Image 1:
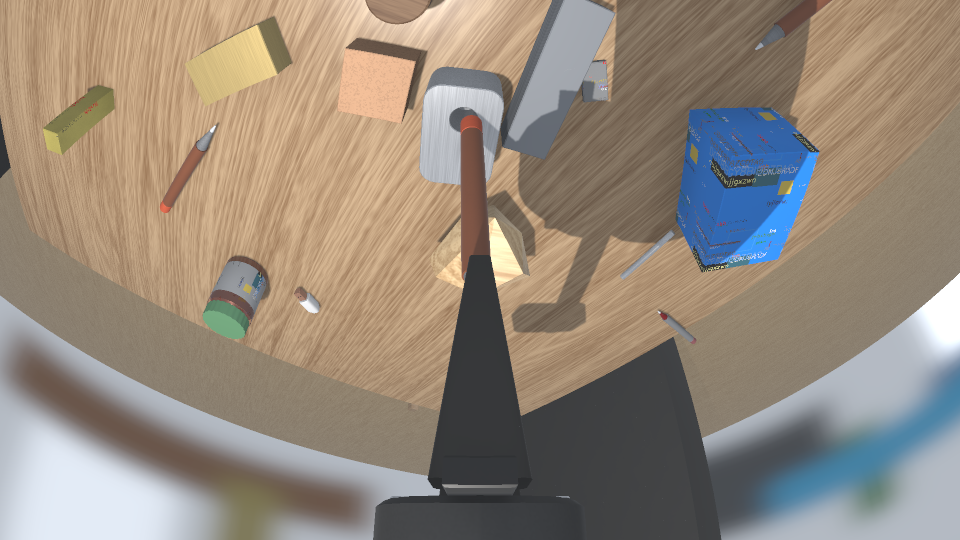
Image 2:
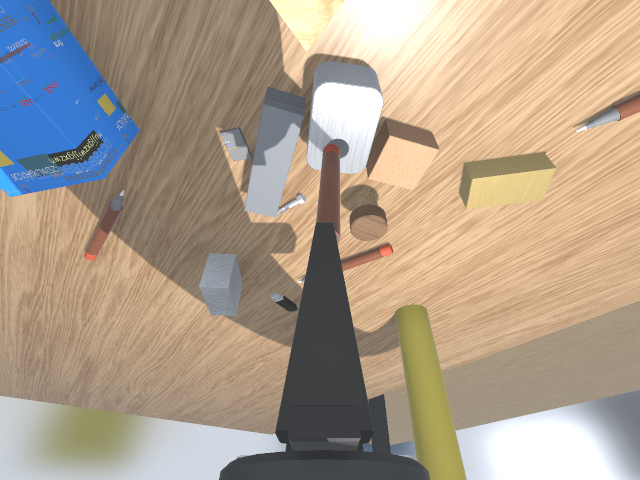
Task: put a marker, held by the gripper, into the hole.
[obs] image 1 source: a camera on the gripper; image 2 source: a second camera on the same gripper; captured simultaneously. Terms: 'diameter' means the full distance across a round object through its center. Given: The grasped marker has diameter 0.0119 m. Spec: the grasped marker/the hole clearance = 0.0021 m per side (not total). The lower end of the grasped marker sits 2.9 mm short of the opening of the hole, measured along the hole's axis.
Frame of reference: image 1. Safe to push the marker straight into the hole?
No. Tilt the marker's rear end 3 deg to the left and 10 deg toward the viewer, pivoting on its leading end. Shift the marker 4.3 mm to the left. Then slide it straight in.
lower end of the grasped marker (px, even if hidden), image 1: [471, 122]
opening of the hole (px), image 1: [463, 120]
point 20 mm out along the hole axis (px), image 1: [462, 136]
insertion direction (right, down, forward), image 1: [0.00, -0.74, 0.67]
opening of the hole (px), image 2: [337, 149]
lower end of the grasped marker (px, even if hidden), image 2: [331, 151]
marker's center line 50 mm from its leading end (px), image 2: [329, 186]
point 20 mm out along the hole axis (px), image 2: [338, 166]
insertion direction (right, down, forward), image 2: [0.00, -0.74, 0.67]
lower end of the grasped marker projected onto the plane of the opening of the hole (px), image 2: [331, 149]
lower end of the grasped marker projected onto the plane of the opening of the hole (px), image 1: [471, 120]
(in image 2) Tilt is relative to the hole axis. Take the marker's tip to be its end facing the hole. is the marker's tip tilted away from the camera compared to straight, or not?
yes
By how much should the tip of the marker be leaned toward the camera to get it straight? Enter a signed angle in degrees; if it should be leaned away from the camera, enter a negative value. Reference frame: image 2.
10°
